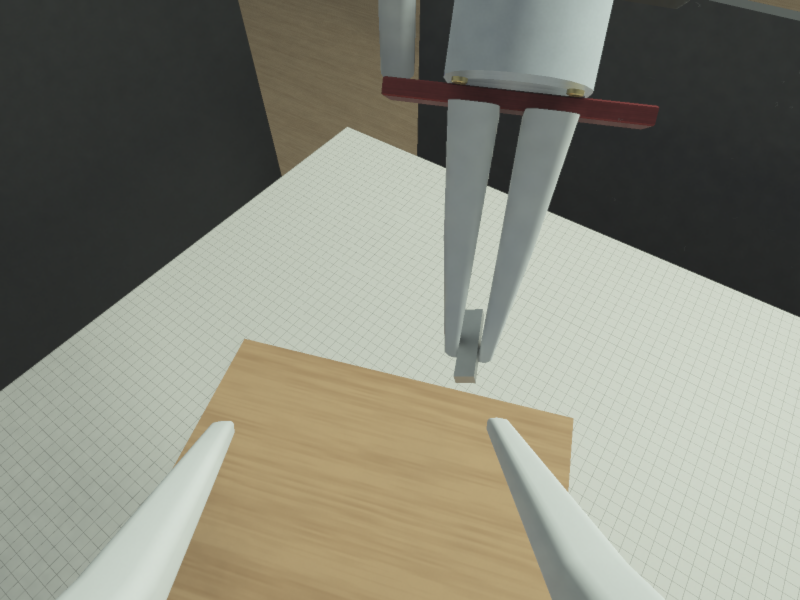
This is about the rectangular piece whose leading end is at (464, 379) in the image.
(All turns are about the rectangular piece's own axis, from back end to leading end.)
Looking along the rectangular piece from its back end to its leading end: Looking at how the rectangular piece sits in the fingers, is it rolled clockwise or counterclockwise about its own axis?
Clockwise
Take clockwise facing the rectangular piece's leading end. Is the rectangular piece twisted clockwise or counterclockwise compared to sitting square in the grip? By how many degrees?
16 deg counterclockwise
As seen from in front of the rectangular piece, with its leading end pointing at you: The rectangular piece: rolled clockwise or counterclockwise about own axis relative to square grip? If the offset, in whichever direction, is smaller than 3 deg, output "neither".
Counterclockwise
